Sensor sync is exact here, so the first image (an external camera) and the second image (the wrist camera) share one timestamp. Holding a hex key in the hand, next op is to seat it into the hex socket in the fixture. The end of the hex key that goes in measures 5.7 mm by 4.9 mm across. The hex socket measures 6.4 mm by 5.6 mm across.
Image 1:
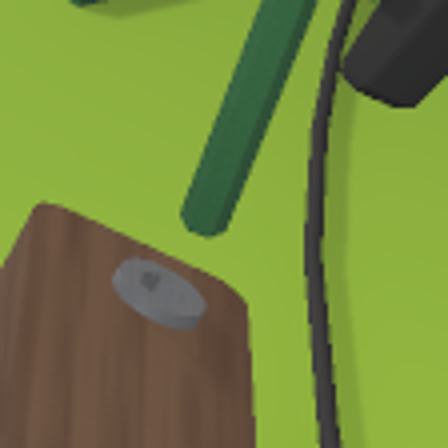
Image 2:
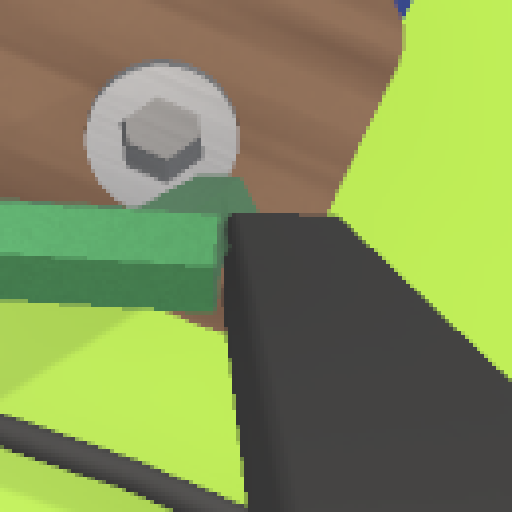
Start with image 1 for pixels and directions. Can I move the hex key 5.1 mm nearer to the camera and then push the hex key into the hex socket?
Not yet. Tilt the hex key's tail end 7° to the right and 11° further from the camera, pivoting on its tip. Roll it 21° clockwise, as seen from its tail end. Then make that move, and push it straight in.
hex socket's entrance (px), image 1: (162, 287)
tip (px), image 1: (201, 225)
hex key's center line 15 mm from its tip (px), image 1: (243, 118)
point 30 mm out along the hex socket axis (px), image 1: (291, 66)
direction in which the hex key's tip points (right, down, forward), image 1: [-0.24, 0.75, 0.61]
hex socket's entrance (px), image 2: (161, 140)
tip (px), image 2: (218, 211)
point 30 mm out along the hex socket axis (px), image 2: (157, 265)
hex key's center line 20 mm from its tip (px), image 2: (196, 229)
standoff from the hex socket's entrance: 6.8 mm
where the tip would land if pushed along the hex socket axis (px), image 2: (217, 185)
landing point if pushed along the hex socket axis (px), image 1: (173, 273)
